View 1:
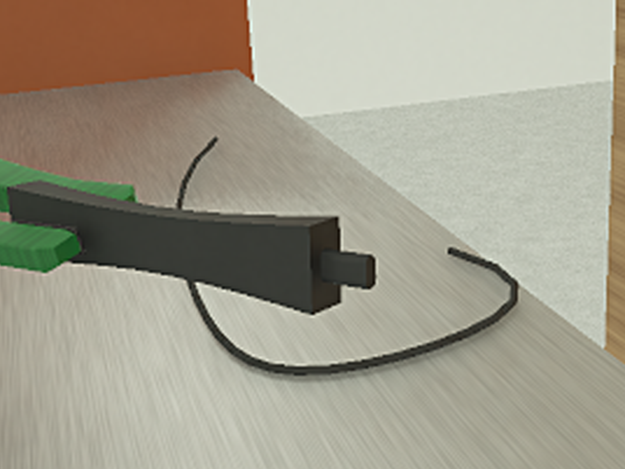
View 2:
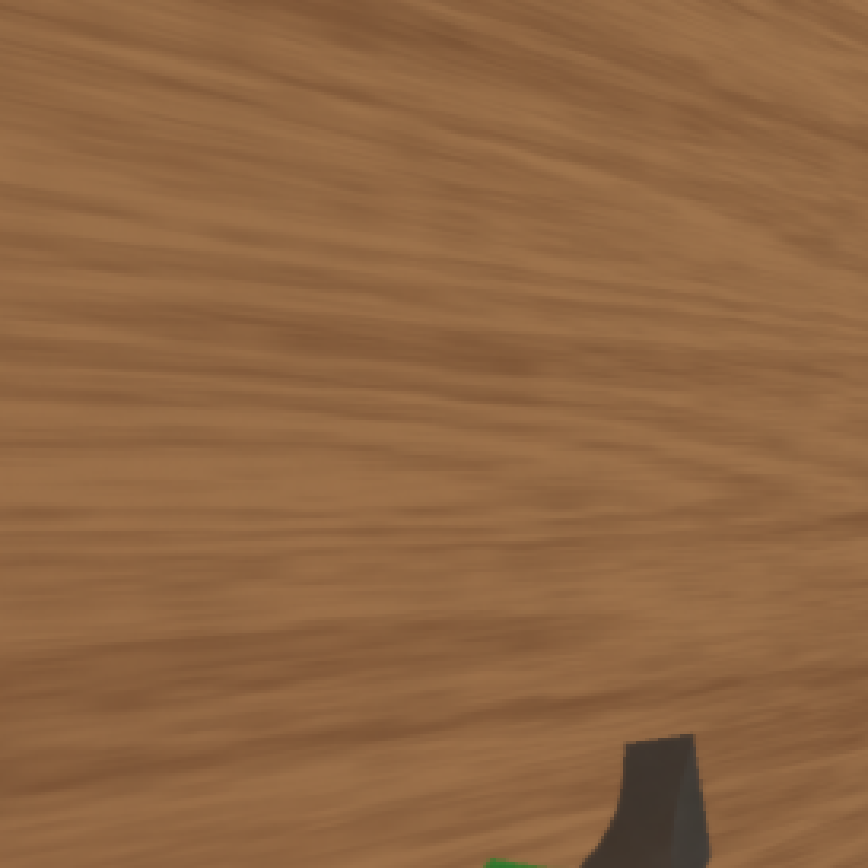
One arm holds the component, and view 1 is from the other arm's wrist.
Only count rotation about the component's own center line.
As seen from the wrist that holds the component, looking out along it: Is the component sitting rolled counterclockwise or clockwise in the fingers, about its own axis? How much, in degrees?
17° counterclockwise
